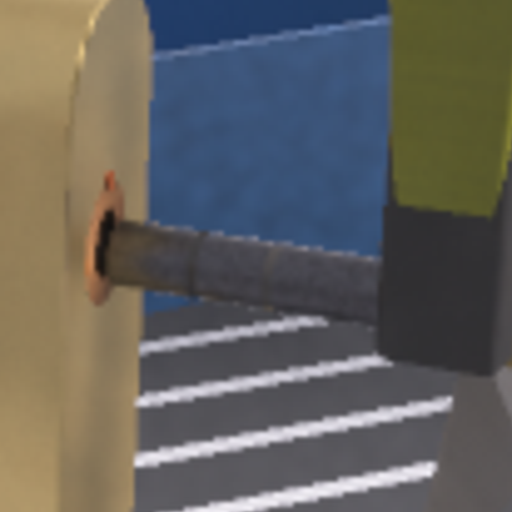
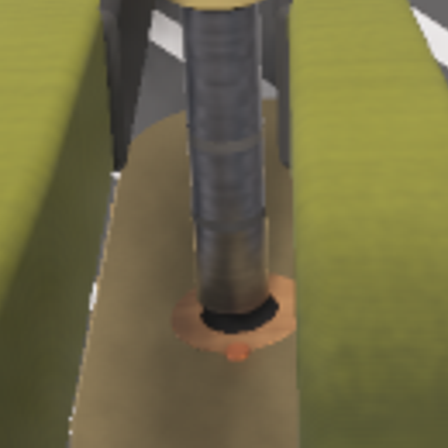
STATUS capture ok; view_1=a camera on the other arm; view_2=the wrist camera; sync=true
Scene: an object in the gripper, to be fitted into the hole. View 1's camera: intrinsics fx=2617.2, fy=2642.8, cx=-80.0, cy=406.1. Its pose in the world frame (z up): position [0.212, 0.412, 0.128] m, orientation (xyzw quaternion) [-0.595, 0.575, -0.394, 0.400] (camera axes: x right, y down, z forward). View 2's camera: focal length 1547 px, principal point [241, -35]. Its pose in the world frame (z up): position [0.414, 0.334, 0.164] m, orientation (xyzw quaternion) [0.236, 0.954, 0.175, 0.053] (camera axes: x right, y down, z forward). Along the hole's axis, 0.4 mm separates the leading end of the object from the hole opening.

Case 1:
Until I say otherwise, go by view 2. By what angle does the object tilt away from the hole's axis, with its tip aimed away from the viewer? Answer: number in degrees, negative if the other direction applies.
+1
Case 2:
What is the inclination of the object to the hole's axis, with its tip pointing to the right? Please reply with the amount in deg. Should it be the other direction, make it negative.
-6
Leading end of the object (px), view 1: [110, 251]
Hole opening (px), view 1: [105, 243]
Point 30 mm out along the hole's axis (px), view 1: [416, 284]
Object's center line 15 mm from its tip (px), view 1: [257, 274]
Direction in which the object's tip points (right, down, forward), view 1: [-0.89, -0.17, 0.43]
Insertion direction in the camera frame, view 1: [-0.93, -0.14, 0.34]
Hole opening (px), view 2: [239, 310]
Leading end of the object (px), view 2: [232, 302]
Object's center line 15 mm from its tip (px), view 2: [226, 150]
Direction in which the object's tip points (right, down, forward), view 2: [0.04, 0.93, 0.37]
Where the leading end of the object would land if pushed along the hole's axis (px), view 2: [233, 305]
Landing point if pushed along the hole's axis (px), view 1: [107, 250]
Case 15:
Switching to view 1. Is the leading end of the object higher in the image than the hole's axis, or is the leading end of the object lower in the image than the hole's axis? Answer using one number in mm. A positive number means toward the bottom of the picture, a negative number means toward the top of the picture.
+1
